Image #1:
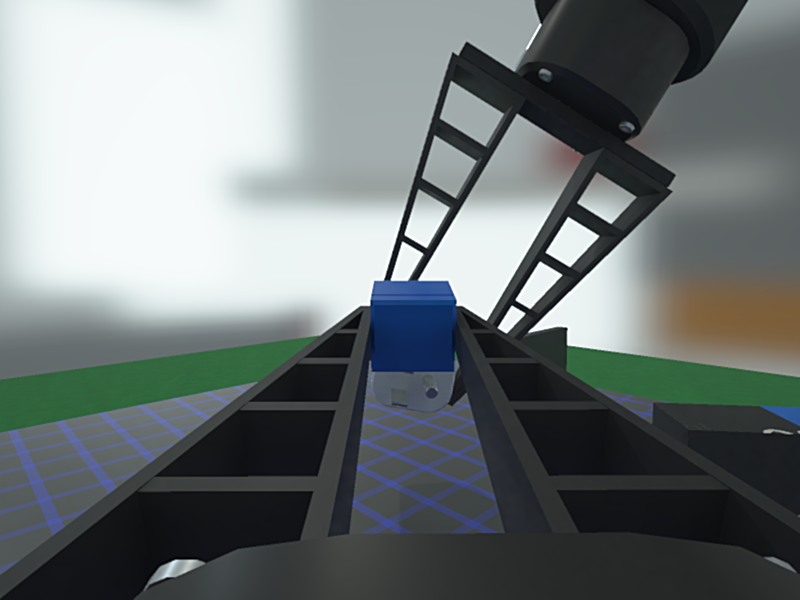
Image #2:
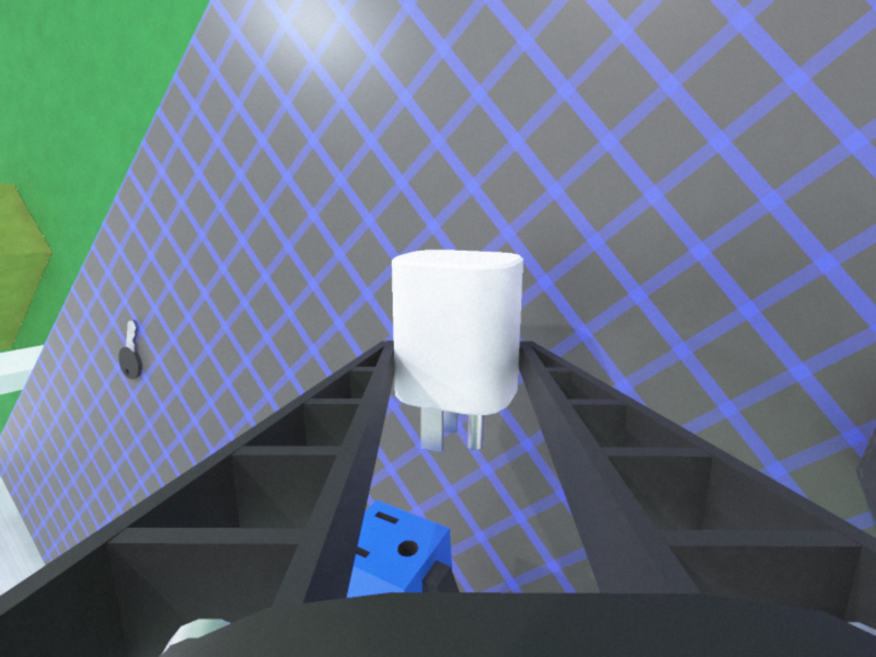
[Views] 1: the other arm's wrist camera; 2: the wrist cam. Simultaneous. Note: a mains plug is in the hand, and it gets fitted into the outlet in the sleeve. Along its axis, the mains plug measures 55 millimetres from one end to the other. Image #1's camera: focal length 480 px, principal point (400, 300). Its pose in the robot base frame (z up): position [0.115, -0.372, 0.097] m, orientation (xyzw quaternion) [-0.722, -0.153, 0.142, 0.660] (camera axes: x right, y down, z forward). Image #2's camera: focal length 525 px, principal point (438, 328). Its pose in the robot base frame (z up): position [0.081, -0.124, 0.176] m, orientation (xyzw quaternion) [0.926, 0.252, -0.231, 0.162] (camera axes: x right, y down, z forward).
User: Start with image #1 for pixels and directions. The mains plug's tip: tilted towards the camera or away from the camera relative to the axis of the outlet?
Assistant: Towards

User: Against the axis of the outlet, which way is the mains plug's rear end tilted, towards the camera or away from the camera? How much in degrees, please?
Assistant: Away, 8°

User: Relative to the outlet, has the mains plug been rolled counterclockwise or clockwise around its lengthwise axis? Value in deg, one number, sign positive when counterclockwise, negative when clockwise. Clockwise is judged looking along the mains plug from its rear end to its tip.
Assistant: 10

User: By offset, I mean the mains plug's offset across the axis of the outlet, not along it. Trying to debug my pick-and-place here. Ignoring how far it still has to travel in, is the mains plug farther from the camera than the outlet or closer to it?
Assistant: Farther

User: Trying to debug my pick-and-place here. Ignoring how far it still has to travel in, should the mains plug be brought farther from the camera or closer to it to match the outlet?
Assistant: Closer
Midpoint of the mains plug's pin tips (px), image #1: (416, 390)
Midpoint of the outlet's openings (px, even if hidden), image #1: (410, 312)
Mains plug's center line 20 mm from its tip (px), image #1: (413, 374)
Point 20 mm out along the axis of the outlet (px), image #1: (409, 296)
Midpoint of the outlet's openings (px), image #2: (388, 540)
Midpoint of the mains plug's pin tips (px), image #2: (456, 443)
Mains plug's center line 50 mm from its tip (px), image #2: (458, 275)
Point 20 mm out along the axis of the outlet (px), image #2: (380, 476)
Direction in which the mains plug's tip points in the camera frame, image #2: [0.00, 0.97, 0.26]
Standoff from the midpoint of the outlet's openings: 9 mm
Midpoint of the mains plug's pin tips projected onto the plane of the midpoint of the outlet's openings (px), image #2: (457, 469)
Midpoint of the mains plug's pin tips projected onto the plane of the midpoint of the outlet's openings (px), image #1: (417, 402)

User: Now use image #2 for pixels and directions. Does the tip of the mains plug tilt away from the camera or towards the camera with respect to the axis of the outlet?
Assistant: Towards

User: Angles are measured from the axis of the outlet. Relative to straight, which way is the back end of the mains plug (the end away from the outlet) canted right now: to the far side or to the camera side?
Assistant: Far side

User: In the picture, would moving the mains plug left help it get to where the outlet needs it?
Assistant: Yes

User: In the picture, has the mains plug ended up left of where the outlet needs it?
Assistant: No
